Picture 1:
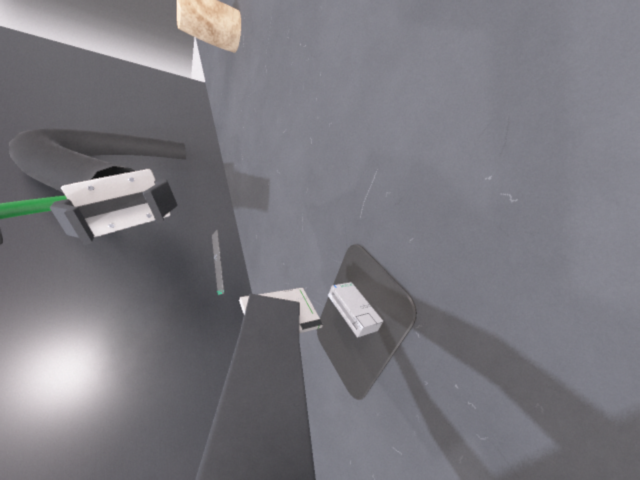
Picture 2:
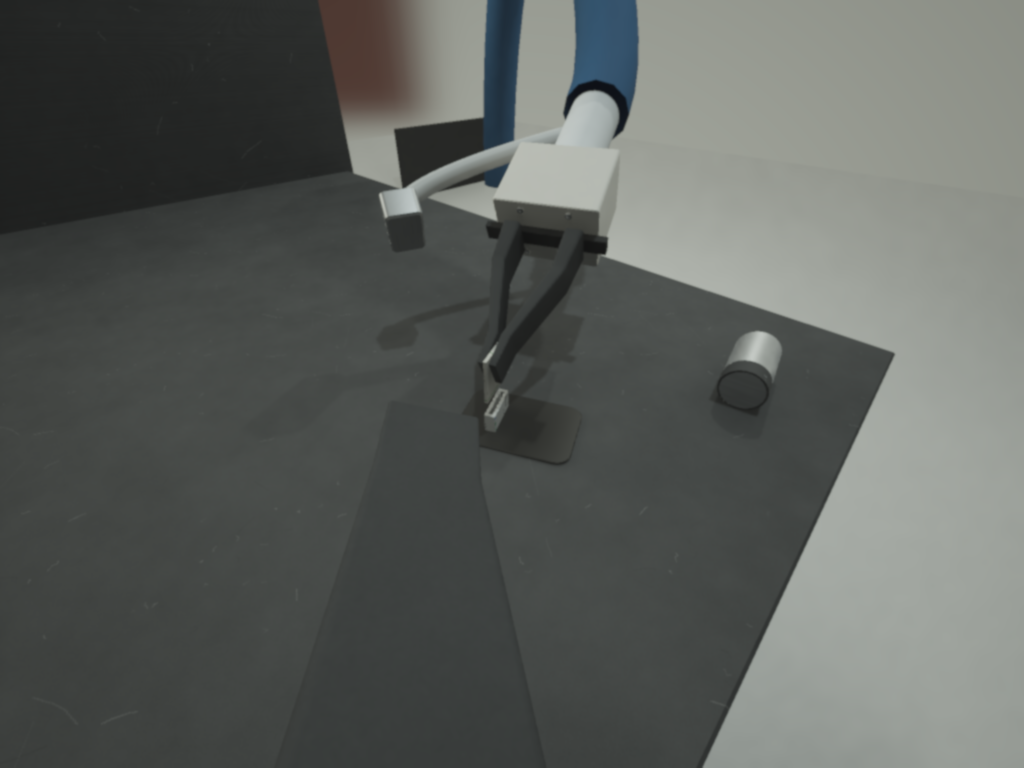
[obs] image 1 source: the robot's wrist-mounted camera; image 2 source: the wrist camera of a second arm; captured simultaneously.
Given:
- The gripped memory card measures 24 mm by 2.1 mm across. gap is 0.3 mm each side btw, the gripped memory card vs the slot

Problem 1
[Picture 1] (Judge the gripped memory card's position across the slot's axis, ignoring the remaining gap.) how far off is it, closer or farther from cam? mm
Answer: farther, 5 mm
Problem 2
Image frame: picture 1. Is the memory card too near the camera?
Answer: No
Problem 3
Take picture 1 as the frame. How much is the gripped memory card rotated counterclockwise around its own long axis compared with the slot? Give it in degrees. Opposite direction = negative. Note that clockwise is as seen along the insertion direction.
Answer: -3
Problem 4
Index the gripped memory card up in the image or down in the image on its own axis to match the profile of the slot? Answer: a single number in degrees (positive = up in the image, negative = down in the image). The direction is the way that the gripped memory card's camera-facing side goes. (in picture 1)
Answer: 3
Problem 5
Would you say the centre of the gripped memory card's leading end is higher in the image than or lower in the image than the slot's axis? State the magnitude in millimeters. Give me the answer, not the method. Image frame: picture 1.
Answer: higher, 5 mm
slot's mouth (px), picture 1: [343, 310]
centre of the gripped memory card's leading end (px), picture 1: [311, 306]
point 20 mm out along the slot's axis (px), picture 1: [309, 318]
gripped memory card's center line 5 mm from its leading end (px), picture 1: [302, 308]
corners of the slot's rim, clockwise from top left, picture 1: [332, 291], [357, 327], [355, 330], [330, 295]
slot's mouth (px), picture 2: [496, 402]
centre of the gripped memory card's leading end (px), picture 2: [493, 391]
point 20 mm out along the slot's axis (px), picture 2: [496, 378]
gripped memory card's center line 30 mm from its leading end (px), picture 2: [492, 353]
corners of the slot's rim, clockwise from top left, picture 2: [500, 390], [504, 391], [492, 414], [488, 413]
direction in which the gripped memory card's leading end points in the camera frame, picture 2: [-0.01, 0.77, 0.64]
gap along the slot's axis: 15 mm
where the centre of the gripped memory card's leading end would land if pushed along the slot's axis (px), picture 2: [494, 408]
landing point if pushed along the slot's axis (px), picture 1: [336, 301]
